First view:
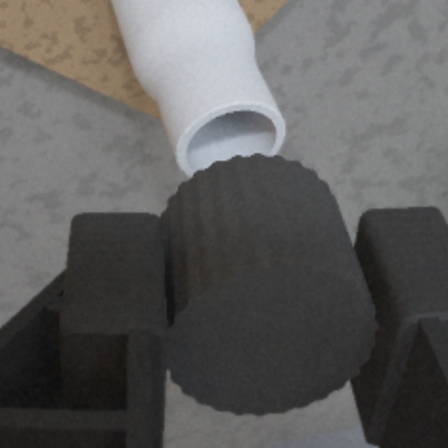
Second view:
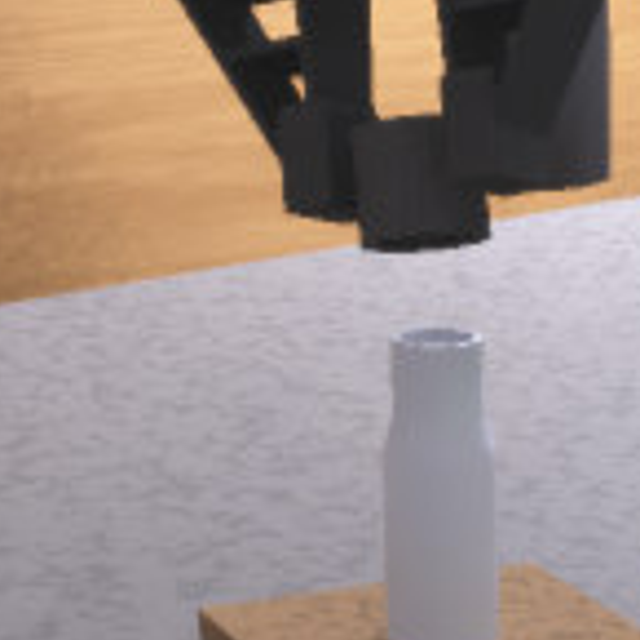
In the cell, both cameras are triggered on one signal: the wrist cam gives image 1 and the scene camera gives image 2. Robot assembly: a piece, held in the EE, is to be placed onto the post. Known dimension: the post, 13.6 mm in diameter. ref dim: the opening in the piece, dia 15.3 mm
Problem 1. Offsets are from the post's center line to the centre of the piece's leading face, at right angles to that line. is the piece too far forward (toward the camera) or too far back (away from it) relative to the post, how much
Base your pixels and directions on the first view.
too far forward, 1.9 mm

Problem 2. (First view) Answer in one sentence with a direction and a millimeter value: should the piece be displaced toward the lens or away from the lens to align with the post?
It should be displaced 1.9 mm away from the lens.

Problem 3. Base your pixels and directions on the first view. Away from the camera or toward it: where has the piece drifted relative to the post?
Toward it

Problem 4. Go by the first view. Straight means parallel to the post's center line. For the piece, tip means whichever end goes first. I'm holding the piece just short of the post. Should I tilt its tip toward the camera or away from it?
Toward the camera.

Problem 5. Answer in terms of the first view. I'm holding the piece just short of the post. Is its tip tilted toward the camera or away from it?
Away from the camera.

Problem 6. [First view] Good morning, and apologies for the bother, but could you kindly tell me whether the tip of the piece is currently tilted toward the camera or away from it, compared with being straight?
Away

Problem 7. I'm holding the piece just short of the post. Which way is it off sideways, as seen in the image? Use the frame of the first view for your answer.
Left.

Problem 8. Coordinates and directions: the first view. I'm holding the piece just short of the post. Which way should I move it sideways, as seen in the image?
Right.

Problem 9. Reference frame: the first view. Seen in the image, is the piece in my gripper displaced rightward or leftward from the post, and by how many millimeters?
Leftward, 1.7 mm

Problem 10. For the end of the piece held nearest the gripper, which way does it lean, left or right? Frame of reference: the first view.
left

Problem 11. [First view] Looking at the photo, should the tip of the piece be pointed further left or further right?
It should be pointed further left.

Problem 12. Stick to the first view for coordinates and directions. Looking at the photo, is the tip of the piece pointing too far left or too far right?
It's pointing too far right.
